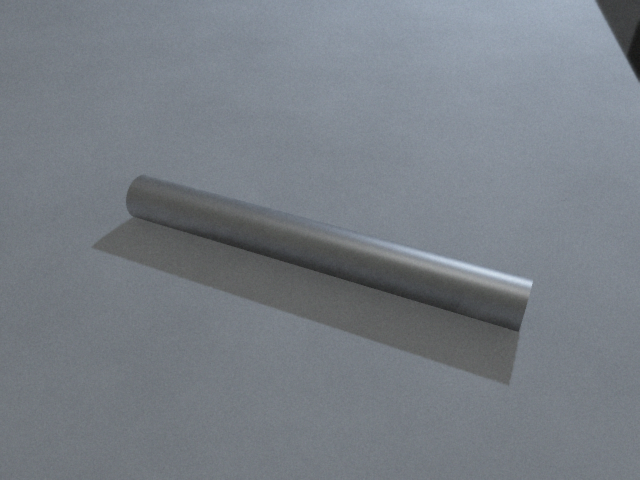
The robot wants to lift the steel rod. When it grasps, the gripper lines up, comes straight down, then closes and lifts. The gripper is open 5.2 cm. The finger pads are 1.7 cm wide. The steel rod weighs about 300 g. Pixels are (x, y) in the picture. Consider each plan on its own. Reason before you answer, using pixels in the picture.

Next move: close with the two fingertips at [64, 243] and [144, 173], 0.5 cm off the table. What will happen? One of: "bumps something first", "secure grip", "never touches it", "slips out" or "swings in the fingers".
Way in: clear.
Between the pads: nothing. They close 0.4 cm to the side of it.
Answer: never touches it

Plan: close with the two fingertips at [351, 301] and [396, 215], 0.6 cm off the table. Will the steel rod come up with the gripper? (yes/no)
Way in: clear.
The fingers overlap it by 1.2 cm from their tips.
Width at the pads: 1.8 cm
Once gripped, the pads press on it head-on.
Weight: about 300 g
Center of mass: [310, 244], 2.3 cm horizontally from the middle of where it's gripped
The pads can hold that.
Answer: yes

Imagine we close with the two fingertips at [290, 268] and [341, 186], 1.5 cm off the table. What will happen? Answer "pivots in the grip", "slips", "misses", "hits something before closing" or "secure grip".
Way in: clear.
The fingers overlap it by 0.3 cm from their tips.
They meet a corner or a slope.
That's too steep for friction to hold.
Answer: slips

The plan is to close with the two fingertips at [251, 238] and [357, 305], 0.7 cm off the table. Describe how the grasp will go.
Way in: a finger hits the steel rod at [255, 210].
Answer: A finger hits the steel rod on the way in.

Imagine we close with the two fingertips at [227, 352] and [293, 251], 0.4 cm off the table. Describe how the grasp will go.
Way in: a finger hits the steel rod at [310, 225].
Answer: A finger hits the steel rod on the way in.
